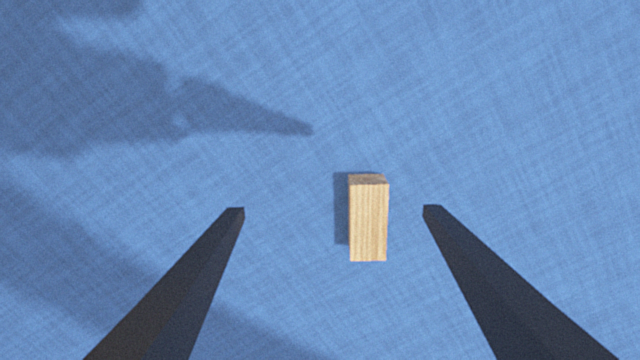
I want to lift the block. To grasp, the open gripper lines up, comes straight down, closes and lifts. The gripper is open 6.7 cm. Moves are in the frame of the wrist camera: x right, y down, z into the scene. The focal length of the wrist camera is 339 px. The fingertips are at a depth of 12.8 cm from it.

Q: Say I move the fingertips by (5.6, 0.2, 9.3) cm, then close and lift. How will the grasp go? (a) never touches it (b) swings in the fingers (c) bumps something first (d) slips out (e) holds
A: c
